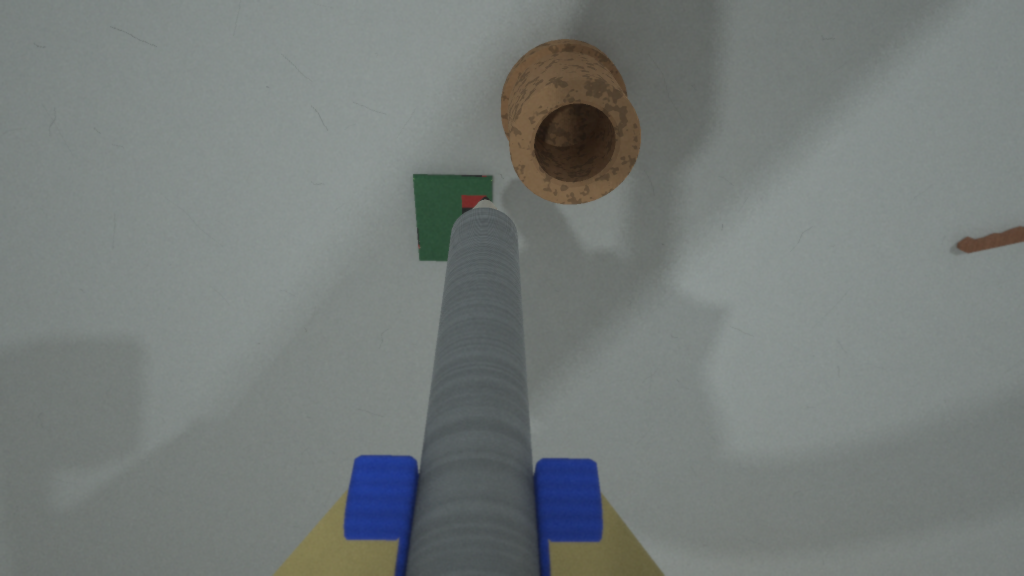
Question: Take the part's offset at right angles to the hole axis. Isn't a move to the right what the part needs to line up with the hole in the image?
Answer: Yes

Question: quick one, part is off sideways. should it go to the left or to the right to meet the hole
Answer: to the right

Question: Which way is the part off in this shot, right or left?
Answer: It's off to the left.

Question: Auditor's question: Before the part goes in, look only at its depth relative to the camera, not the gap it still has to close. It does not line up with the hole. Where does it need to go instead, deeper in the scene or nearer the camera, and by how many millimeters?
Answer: Nearer the camera, 8.0 mm
